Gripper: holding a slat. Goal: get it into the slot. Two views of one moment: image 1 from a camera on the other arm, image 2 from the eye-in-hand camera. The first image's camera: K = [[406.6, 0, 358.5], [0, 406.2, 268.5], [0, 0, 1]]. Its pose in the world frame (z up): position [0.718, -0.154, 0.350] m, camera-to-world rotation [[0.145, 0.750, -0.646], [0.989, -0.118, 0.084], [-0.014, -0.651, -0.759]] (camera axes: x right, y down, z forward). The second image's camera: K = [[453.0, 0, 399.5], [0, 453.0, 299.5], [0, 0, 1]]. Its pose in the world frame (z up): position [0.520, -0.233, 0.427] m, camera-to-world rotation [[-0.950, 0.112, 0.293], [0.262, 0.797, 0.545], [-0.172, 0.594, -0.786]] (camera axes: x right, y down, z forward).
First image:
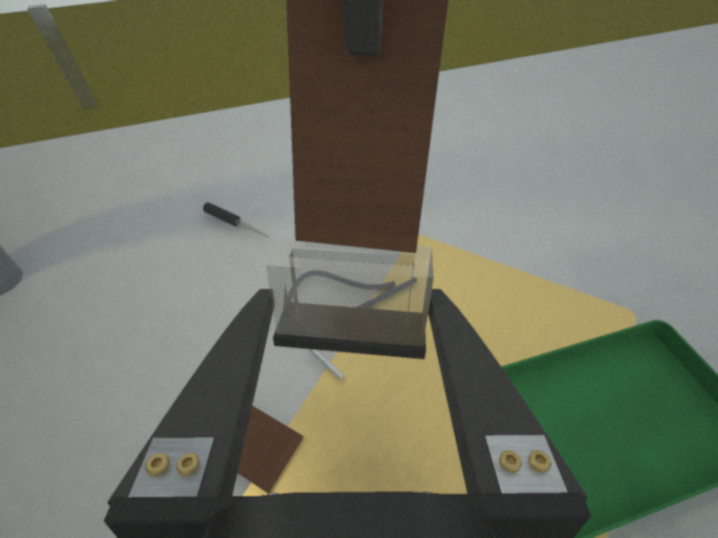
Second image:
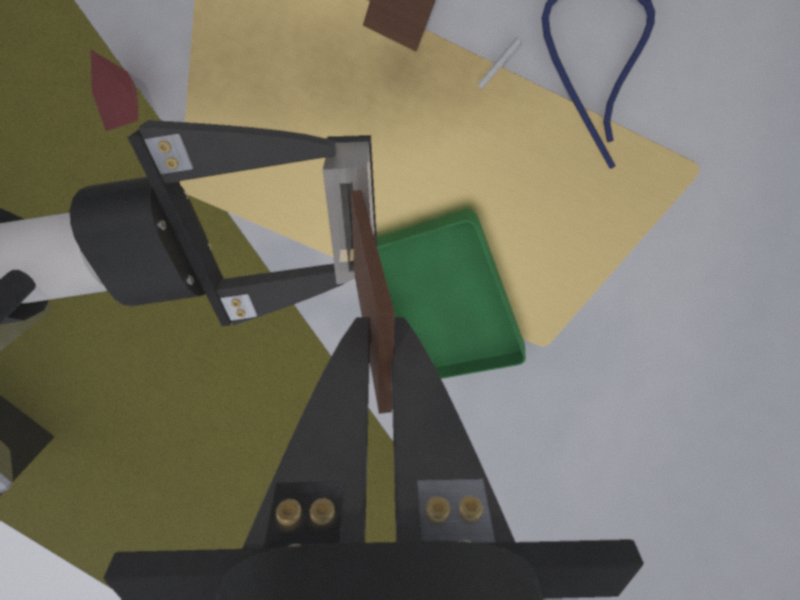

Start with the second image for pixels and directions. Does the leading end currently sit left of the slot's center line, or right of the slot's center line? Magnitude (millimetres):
right, 4 mm
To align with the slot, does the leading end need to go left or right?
left
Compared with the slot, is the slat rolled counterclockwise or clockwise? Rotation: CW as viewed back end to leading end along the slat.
clockwise
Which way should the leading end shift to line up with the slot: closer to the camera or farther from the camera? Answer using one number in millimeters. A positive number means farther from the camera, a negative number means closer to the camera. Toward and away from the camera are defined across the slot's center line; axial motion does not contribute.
-1
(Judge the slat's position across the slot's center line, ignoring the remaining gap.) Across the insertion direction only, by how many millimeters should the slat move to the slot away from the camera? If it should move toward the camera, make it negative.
-1 mm
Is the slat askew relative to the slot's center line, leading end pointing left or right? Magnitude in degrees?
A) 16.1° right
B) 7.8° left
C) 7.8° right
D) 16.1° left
B
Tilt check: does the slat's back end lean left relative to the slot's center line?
no
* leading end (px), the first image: (355, 244)
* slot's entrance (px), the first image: (351, 255)
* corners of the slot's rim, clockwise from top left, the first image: (292, 247), (414, 255), (414, 264), (288, 255)
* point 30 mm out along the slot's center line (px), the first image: (351, 187)
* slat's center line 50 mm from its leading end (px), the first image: (361, 114)
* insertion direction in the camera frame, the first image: [-0.01, 0.80, 0.60]
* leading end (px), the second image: (357, 235)
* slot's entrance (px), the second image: (350, 230)
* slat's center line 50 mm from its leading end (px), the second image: (370, 294)
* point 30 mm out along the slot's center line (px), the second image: (347, 262)
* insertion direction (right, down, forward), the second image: [-0.04, -0.60, 0.80]
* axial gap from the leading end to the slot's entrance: 3 mm
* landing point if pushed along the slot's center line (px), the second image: (358, 232)
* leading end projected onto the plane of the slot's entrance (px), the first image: (355, 250)
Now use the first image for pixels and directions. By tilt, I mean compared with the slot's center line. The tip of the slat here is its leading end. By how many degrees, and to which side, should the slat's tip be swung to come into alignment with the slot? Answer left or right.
1.9 degrees, right
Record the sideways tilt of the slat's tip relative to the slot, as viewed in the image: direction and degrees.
Left, 1.9°
